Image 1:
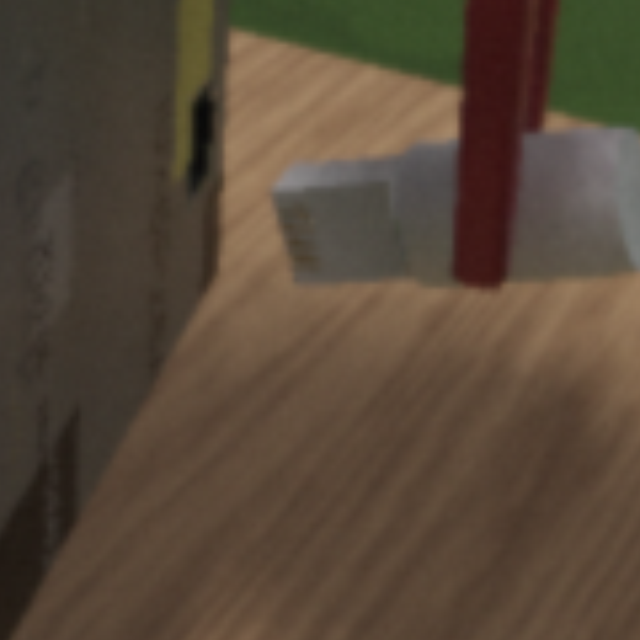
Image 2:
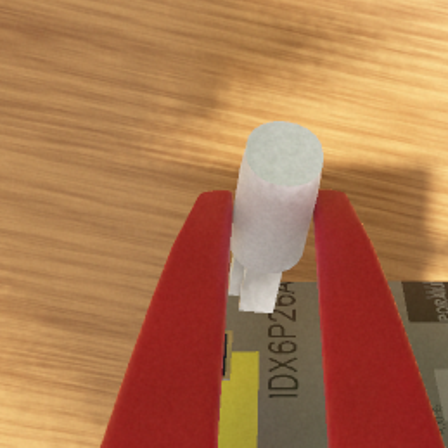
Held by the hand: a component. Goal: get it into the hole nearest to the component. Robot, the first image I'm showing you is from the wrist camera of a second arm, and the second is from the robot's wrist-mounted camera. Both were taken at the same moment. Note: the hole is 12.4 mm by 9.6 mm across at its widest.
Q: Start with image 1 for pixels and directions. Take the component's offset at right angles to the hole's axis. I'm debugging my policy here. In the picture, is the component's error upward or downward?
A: Downward
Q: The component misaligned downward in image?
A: Yes
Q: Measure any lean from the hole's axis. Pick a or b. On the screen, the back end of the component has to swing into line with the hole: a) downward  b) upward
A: a
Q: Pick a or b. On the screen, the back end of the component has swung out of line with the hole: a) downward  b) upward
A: b
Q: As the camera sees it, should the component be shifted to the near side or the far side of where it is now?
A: the far side
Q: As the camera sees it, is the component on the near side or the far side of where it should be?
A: the near side
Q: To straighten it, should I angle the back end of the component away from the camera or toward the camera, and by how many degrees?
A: Away from the camera, 15.7 degrees
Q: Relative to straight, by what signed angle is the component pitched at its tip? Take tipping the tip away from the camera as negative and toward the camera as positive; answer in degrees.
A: -15.7°
